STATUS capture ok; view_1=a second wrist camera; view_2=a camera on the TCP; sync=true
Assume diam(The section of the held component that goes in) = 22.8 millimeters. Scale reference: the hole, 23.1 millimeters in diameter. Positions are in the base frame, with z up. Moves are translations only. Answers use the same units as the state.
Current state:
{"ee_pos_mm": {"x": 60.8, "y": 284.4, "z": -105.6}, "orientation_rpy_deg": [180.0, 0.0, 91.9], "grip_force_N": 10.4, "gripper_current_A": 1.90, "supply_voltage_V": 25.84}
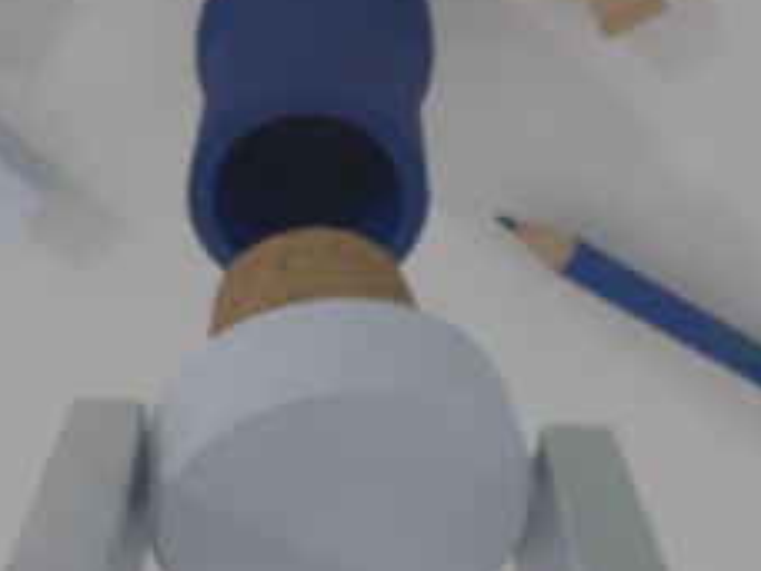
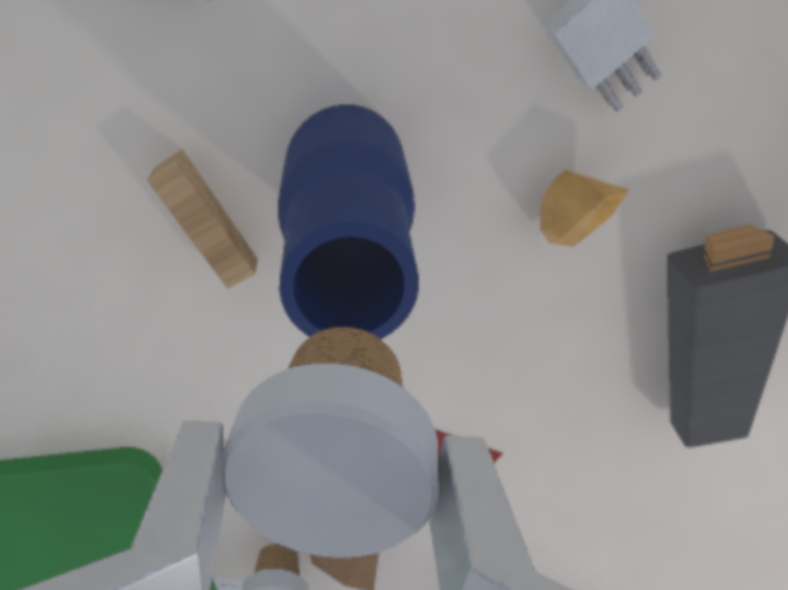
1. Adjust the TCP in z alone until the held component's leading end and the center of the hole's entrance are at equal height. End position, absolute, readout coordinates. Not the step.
{"x": 60.8, "y": 284.4, "z": -131.4}
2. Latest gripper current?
1.90 A
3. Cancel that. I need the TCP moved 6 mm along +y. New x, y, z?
{"x": 60.8, "y": 290.4, "z": -105.6}
